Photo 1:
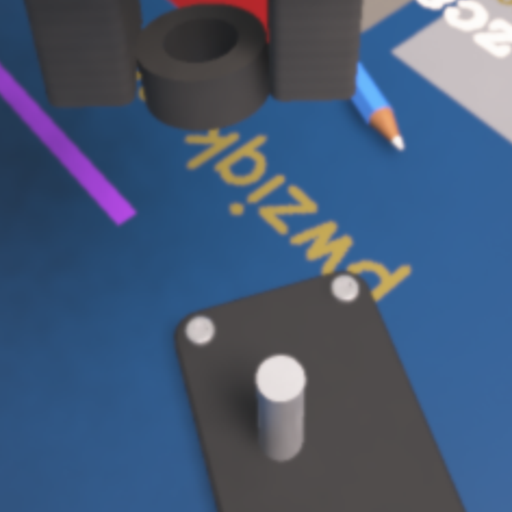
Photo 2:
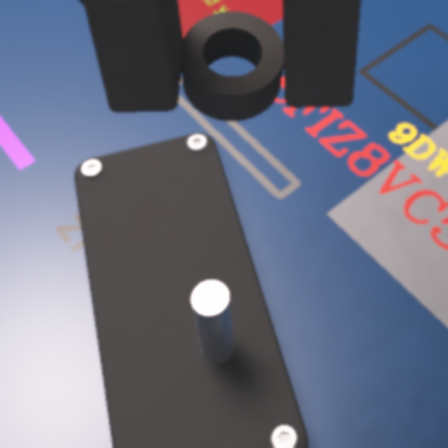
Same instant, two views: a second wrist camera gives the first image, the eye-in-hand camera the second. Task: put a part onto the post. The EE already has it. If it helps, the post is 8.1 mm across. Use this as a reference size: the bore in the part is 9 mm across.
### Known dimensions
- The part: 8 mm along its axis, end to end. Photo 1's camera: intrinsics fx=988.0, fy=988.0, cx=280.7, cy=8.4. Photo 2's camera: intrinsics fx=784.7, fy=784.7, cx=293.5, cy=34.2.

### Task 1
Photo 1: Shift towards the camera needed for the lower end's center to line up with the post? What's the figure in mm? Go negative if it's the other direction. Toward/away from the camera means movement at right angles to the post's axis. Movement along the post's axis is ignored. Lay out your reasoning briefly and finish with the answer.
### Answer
Photo 1: lower end at (208, 90), post at (280, 378)
Photo 2: lower end at (232, 80), post at (210, 297)
Let g be the gap along the axis, d the offset away from photo 1's camera, and s the offset to the right in photo 1
s ≈ -8.7 mm
In photo 1 it looks 32.9 mm out along the axis: 0.44 g + 0.9 d + 0.05 s = 32.9
In photo 2 it looks 31.4 mm out along the axis: 0.48 g - 0.87 d + 0.14 s = 31.4
Solving: g = 71.6 mm, d = 2.0 mm
Answer: 2.0
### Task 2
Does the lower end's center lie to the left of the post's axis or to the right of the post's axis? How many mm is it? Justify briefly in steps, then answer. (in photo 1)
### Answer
Lower end at (208, 90), post at (280, 378)
Gap along the axis ≈ 71.6 mm
Pushed straight on, it lands at (229, 369)
Its miss has a component of 50.8 px to the left
Scale that way ≈ 5.85 px/mm
Offset = 50.8 / 5.85 = 8.7 mm
Answer: left, 8.7 mm
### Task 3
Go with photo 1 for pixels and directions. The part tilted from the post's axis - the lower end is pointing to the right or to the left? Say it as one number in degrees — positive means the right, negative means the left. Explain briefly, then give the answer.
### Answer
Lower end at (208, 90)
10 mm back along its center line: (198, 23)
If it were straight, that would be at (203, 32)
The difference has a component of 5.5 px to the left
At about 8.67 px/mm, that's 5.5 / 8.67 = 0.6 mm
Its top leans asin(0.6 / 10) = 3° that way, so its lower end points to the right
Answer: 3
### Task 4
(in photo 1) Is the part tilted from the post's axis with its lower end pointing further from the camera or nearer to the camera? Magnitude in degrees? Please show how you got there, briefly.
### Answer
Lower end at (208, 90)
10 mm back along its center line: (198, 23)
If it were straight, that would be at (203, 32)
The difference has a component of 9.9 px further from the camera
At about 6.05 px/mm, that's 9.9 / 6.05 = 1.6 mm
Its top leans asin(1.6 / 10) = 9° that way, so its lower end points nearer to the camera
Answer: nearer, 9°
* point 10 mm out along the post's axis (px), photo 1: (280, 349)
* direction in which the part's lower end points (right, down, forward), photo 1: [0.07, 0.82, 0.56]
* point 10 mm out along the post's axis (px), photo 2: (206, 274)
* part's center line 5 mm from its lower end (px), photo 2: (232, 61)
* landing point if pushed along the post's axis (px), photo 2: (249, 303)
